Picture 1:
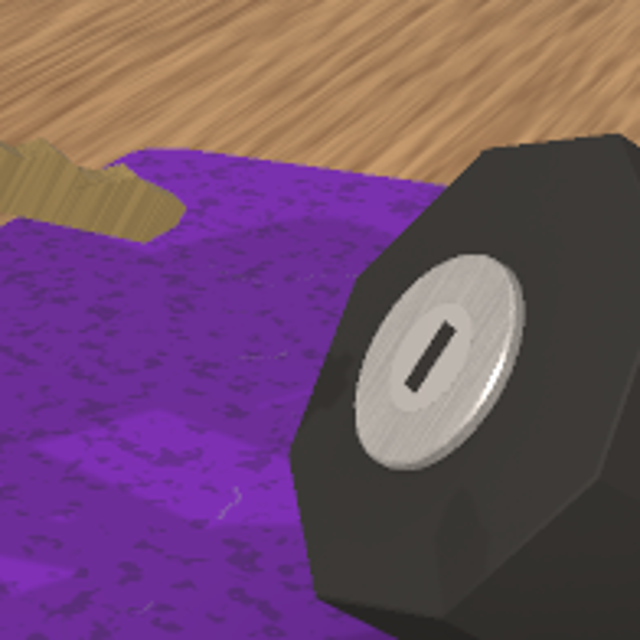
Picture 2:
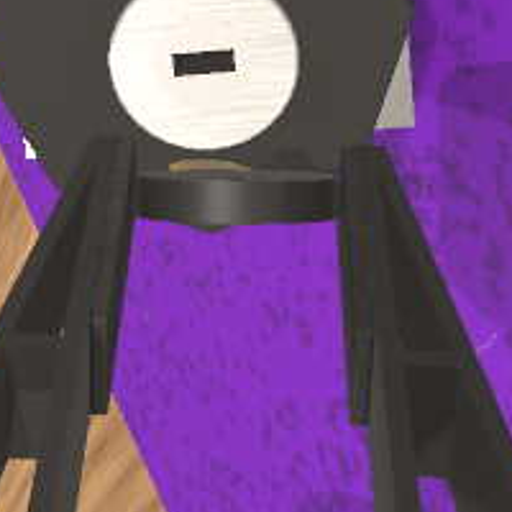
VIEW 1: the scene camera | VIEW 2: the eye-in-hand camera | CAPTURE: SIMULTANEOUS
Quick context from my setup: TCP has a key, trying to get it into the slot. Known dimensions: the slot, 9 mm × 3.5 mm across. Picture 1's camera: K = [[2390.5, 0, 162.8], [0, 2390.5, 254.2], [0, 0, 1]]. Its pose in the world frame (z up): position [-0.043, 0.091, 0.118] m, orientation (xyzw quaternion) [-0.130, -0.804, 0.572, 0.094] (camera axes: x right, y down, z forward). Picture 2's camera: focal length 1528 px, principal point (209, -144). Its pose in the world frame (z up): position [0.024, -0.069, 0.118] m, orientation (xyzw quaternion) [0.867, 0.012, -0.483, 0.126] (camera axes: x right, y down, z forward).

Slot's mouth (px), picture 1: (430, 357)
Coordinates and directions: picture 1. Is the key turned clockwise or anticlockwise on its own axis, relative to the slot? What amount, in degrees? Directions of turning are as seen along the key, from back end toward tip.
7 degrees clockwise
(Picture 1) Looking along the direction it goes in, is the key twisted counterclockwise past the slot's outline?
No.
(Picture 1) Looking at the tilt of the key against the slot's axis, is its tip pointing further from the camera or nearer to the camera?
Further
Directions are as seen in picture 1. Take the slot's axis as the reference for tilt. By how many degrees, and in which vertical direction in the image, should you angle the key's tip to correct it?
12° down
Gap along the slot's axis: 39.2 mm
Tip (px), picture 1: (175, 209)
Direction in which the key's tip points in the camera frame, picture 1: [0.70, 0.15, 0.70]
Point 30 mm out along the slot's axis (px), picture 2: (197, 149)
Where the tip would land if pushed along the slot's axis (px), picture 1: (436, 359)
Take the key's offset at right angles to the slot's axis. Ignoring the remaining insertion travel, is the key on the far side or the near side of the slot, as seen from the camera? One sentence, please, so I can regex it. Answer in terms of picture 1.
It is on the near side.
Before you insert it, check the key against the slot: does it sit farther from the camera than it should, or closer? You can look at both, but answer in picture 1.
Closer
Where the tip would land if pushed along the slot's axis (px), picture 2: (201, 54)
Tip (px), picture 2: (191, 171)
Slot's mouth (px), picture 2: (203, 62)
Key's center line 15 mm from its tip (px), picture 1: (76, 187)
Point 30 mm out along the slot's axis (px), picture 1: (234, 244)
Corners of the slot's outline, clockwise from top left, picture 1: (444, 320), (457, 330), (415, 394), (403, 383)
